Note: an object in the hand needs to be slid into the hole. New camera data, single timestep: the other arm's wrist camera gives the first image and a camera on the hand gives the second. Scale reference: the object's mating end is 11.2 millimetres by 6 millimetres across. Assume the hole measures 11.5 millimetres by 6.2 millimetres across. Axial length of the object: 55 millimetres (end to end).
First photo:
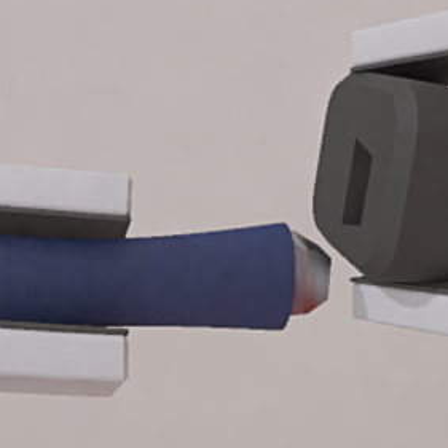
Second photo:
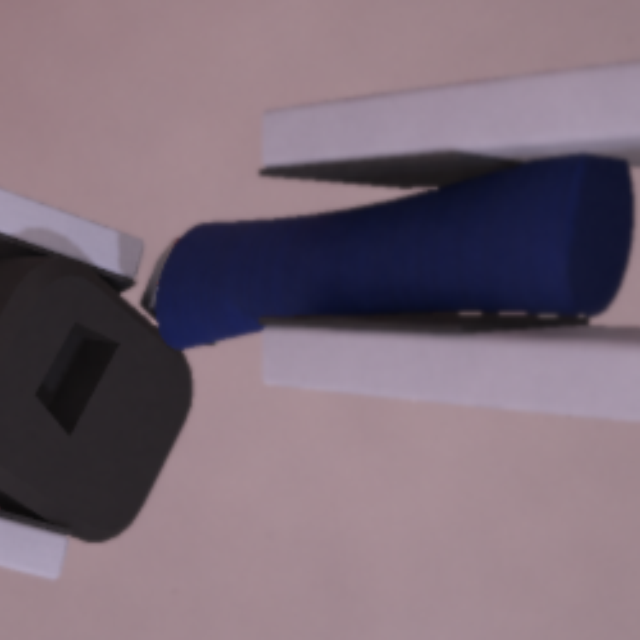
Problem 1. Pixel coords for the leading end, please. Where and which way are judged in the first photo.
(323, 275)

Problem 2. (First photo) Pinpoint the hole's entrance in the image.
(357, 186)

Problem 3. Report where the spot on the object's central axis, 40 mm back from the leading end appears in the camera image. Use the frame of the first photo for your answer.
(11, 284)

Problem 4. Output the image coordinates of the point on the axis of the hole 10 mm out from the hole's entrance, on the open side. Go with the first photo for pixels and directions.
(280, 178)

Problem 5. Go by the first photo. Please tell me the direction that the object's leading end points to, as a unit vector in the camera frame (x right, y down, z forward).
[0.89, 0.01, 0.45]

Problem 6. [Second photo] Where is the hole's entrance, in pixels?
(75, 373)

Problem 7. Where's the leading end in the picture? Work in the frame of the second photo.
(161, 290)

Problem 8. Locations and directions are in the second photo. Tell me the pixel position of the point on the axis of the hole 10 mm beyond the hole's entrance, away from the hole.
(136, 383)

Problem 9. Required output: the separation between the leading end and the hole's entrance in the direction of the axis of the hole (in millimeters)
0.9 mm

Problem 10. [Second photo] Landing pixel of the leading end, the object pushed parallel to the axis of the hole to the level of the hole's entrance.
(156, 290)

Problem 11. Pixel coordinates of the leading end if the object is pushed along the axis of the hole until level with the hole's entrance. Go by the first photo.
(329, 275)

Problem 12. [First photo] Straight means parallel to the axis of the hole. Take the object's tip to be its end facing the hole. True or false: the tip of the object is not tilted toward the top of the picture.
False

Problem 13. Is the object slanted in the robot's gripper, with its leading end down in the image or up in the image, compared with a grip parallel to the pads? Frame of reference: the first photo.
Up

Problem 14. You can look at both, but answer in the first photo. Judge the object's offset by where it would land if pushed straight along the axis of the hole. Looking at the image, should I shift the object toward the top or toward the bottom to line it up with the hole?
Shift it toward the top of the image.

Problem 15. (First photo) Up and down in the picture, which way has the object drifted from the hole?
Down

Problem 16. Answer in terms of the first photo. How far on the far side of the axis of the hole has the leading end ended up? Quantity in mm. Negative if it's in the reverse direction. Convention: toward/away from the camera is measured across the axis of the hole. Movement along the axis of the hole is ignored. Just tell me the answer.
7.2

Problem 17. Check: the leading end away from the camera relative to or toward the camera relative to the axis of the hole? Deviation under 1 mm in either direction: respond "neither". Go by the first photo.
Away

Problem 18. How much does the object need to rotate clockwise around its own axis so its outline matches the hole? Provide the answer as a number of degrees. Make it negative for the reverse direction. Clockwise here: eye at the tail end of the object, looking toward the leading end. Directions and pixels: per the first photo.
5

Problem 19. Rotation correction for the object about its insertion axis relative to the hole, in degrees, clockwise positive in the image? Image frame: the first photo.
+5

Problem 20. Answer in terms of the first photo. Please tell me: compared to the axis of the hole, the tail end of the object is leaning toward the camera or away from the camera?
Toward

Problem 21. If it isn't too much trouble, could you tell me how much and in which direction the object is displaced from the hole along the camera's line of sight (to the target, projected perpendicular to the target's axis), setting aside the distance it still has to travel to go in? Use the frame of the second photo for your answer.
9.7 mm away from the camera
